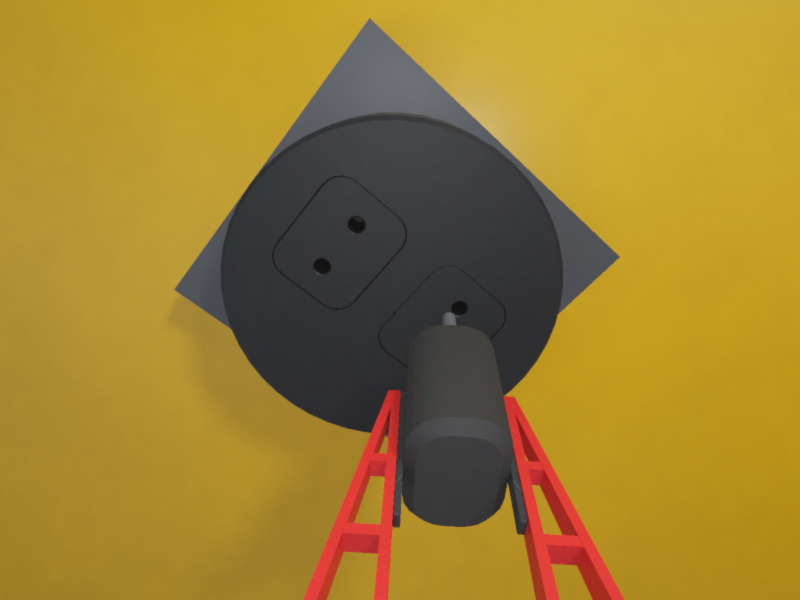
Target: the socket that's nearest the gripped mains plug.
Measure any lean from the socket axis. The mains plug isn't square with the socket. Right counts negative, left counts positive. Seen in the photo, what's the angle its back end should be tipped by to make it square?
-3°

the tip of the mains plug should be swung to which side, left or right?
left

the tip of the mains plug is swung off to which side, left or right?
right

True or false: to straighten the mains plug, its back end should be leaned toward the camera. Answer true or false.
true

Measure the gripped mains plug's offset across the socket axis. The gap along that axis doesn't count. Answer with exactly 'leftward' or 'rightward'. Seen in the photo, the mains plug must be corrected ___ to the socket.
leftward

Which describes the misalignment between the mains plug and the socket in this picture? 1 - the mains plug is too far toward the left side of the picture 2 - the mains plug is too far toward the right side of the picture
2

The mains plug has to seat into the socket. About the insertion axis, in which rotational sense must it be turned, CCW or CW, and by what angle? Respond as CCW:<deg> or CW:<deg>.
CW:39

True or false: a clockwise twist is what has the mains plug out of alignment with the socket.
False

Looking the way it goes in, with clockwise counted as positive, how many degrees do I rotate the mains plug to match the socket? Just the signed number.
+39
